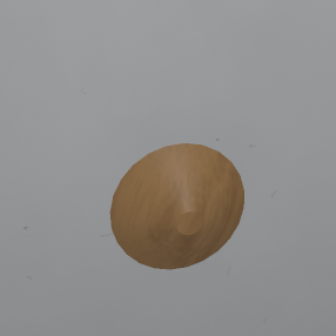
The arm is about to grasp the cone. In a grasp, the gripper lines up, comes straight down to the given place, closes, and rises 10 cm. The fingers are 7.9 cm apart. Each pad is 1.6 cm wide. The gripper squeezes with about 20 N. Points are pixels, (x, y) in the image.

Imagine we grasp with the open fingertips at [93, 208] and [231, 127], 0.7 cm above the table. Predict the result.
It slips out as the fingers close.
